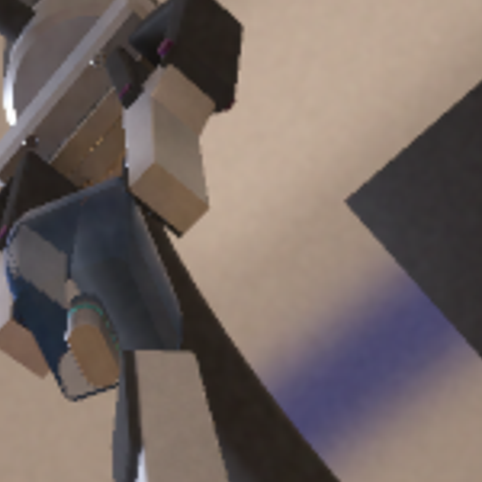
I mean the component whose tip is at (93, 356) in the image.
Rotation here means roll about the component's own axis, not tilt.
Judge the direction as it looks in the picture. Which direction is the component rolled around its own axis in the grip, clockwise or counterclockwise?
Clockwise

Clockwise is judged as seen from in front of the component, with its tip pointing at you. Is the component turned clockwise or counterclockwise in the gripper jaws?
Clockwise

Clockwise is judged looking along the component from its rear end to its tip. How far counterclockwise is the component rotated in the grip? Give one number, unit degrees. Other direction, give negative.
26
